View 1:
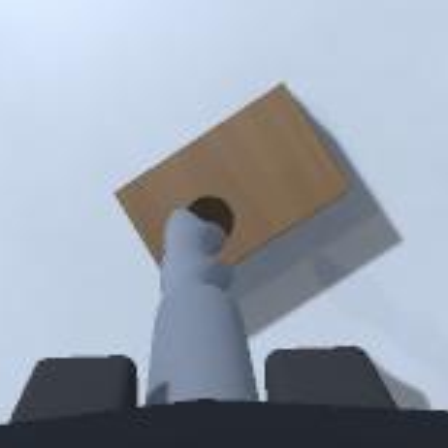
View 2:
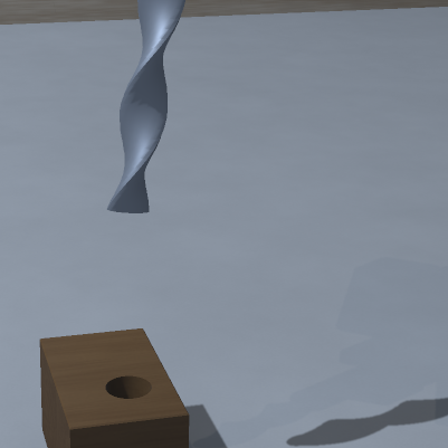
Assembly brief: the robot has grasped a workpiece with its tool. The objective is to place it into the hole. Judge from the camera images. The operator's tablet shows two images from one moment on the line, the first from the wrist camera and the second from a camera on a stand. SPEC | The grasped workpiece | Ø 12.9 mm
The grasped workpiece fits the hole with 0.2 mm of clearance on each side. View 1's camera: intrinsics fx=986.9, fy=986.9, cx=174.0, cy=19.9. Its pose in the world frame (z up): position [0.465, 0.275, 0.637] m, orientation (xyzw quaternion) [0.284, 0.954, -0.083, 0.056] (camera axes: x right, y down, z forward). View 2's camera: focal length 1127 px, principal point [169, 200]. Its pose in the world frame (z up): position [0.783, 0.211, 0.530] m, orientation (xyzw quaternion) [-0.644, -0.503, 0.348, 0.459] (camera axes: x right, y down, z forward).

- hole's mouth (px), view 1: [209, 220]
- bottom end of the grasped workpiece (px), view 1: [195, 232]
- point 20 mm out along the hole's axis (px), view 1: [199, 226]
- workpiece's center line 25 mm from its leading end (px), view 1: [196, 257]
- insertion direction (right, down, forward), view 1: [0.15, 0.13, 0.98]
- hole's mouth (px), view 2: [128, 387]
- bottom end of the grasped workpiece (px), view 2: [128, 210]
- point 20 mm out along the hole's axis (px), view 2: [128, 324]
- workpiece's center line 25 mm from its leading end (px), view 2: [142, 121]
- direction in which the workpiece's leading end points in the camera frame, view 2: [-0.16, 0.96, 0.24]
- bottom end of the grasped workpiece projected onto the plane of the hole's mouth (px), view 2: [127, 381]
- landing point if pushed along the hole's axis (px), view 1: [221, 215]

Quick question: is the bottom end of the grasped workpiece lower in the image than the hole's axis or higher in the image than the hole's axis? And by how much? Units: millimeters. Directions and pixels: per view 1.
1.4 mm higher

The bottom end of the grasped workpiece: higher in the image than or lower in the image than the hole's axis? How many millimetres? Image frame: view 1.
1.4 mm higher

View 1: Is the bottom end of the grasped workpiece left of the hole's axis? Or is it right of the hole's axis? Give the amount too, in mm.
3.3 mm right

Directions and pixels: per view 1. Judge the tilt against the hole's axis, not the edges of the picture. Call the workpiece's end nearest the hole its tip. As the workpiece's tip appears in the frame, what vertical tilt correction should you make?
Tip tilted down

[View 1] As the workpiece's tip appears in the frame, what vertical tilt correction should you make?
Tip tilted down

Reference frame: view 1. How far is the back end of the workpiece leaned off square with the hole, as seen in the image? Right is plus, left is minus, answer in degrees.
8°

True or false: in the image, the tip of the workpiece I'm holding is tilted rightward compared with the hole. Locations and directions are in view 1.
False
